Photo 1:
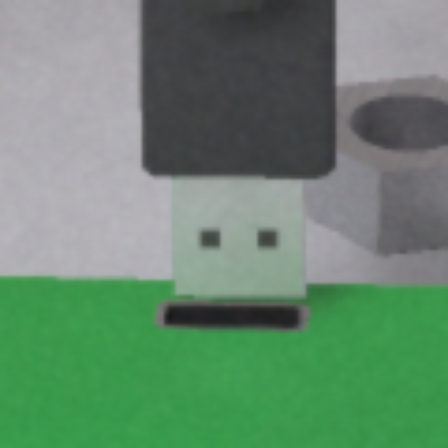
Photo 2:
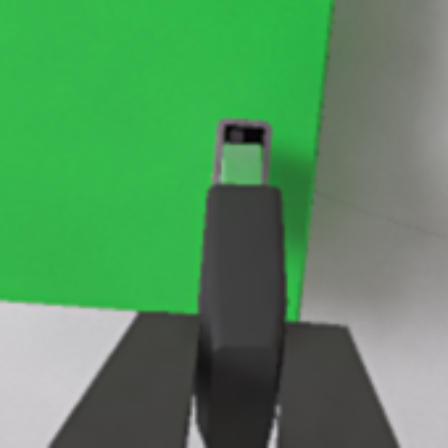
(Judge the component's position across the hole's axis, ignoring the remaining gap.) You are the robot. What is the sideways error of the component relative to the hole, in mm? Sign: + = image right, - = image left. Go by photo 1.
+0.7 mm
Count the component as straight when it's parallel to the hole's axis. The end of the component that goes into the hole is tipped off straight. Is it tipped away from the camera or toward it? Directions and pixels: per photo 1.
toward
